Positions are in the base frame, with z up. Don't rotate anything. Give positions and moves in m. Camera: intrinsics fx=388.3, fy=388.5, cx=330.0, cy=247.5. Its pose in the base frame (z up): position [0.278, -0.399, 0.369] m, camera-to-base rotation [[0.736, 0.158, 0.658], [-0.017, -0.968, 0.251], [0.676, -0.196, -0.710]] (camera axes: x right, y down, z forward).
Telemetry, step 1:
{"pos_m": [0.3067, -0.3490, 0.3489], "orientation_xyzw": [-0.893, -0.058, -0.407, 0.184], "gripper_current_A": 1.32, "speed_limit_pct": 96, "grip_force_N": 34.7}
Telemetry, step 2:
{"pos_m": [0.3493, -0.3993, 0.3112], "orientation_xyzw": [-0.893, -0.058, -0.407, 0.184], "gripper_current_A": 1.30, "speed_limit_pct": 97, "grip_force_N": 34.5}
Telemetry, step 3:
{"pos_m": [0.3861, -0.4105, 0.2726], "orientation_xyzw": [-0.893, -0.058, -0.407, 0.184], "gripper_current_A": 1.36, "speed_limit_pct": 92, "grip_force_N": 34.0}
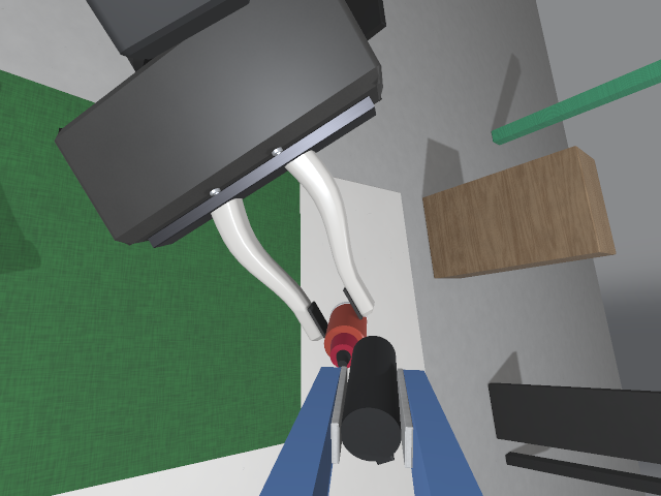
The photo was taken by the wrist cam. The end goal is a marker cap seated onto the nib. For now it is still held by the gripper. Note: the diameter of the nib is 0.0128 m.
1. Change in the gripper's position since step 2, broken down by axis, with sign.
[0.0368, -0.0112, -0.0386]
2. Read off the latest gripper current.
1.36 A
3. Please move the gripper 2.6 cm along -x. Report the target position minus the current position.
[-0.0260, 0.0000, 0.0000]
